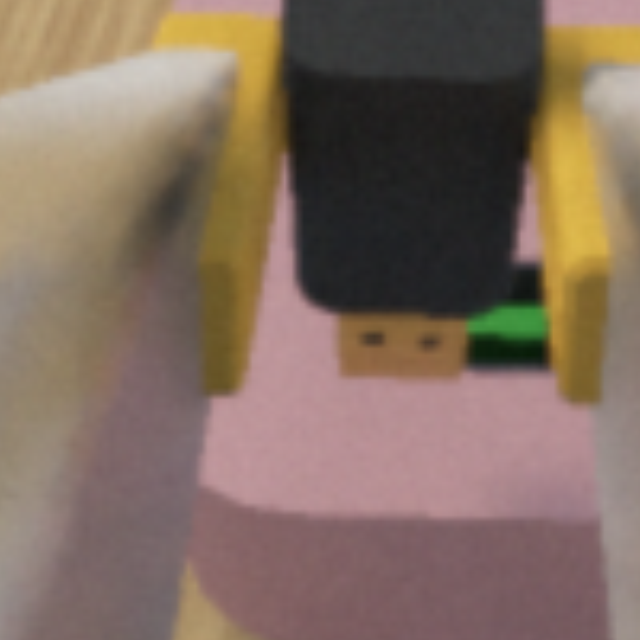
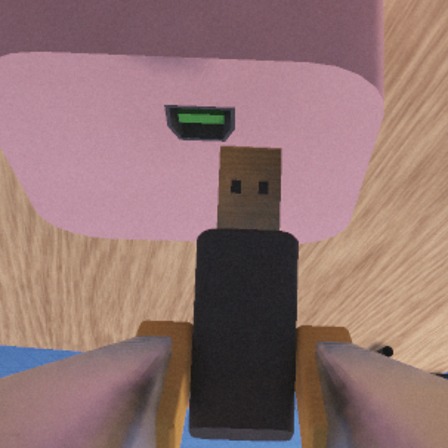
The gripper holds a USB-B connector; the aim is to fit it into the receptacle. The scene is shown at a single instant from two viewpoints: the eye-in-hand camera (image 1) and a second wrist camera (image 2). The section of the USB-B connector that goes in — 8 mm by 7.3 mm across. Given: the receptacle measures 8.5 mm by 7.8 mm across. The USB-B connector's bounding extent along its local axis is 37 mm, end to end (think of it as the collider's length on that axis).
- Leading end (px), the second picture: (250, 158)
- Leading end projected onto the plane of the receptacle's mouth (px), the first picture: (400, 379)
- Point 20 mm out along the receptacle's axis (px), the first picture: (522, 174)
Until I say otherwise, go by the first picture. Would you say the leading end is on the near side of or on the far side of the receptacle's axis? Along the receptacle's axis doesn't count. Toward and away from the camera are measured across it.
Near side
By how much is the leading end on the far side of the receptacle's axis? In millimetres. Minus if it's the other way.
-5.6
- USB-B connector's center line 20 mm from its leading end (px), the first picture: (407, 169)
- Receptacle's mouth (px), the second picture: (201, 124)
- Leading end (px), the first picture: (401, 330)
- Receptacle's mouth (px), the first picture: (503, 315)
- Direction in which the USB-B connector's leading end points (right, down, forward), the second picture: [0.03, -0.99, 0.16]
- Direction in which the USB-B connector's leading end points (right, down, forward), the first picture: [-0.04, 0.51, 0.86]
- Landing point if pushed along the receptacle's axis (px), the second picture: (252, 105)
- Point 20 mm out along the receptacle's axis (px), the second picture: (195, 257)
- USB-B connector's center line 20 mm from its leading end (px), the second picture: (245, 303)
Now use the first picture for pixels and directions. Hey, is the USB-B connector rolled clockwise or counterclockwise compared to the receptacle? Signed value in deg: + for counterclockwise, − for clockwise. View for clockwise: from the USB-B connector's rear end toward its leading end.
0.0
